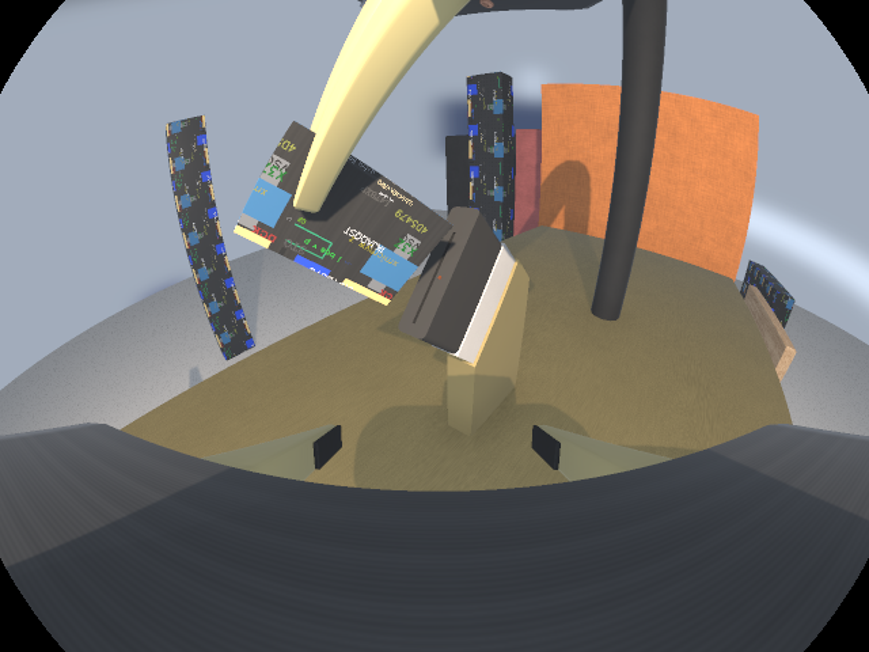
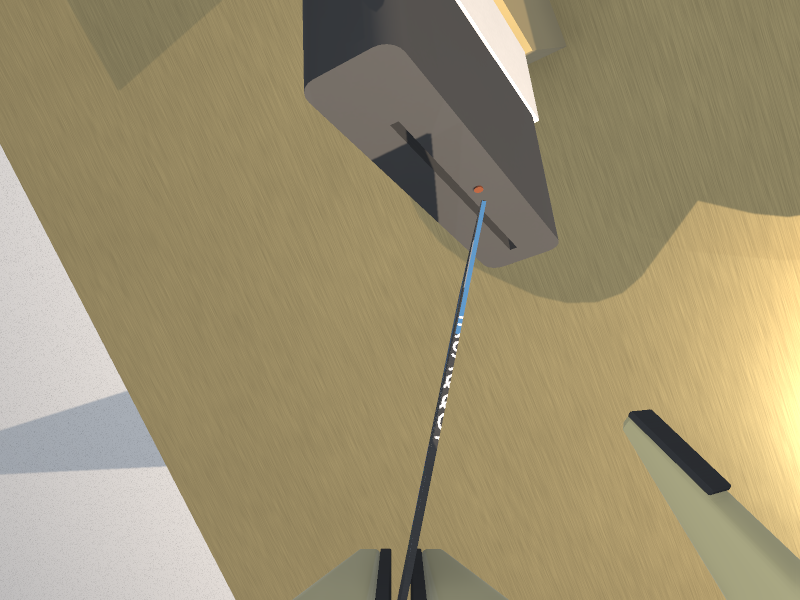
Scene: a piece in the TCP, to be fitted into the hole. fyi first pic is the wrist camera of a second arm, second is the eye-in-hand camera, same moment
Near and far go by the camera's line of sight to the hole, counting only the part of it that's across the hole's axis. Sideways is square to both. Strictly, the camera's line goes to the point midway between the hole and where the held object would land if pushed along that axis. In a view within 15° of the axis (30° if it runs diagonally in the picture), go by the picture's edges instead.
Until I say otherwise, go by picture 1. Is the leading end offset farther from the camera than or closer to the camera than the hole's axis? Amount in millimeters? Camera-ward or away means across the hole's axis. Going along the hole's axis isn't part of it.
0.3 mm farther
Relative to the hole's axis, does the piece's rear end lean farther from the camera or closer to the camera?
Farther
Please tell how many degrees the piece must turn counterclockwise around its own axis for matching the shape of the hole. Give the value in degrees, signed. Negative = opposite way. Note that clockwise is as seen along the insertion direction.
31
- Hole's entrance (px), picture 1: (434, 276)
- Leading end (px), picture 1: (418, 267)
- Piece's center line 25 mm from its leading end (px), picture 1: (377, 243)
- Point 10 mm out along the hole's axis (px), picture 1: (424, 268)
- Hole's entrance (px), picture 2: (462, 194)
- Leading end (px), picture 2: (470, 256)
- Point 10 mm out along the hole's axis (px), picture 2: (468, 234)
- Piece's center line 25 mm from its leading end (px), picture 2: (446, 374)
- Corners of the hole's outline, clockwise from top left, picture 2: (391, 126), (400, 122), (516, 246), (509, 249)
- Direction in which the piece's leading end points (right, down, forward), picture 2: [0.21, -0.94, 0.28]
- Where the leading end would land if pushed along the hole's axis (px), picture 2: (462, 199)
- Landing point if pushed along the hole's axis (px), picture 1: (432, 278)
